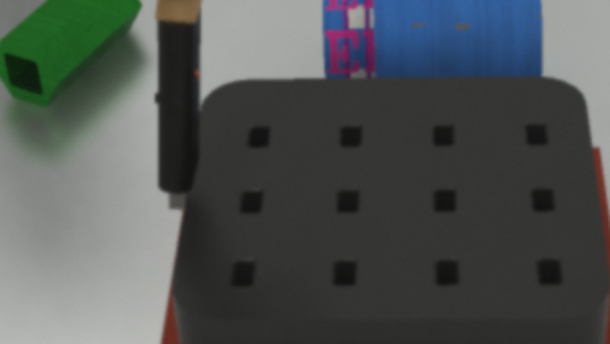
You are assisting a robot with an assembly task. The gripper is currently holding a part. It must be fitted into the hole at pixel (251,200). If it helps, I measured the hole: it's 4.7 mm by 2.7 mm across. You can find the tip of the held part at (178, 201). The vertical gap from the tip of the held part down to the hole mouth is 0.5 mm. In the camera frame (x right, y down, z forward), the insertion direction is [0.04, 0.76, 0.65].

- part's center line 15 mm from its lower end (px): (179, 103)
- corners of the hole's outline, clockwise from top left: (242, 189), (262, 189), (260, 212), (239, 212)
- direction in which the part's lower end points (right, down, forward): [-0.06, 0.83, 0.56]
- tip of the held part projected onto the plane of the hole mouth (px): (179, 203)
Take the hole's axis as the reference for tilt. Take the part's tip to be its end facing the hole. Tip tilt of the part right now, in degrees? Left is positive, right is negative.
+6°
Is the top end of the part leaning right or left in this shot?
Right.
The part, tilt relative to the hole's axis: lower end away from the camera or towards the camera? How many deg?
5 degrees towards
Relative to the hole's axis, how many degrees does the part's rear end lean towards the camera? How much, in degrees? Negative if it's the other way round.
-5
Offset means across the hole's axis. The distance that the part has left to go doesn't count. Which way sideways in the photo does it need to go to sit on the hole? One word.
right
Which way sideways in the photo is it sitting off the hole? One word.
left
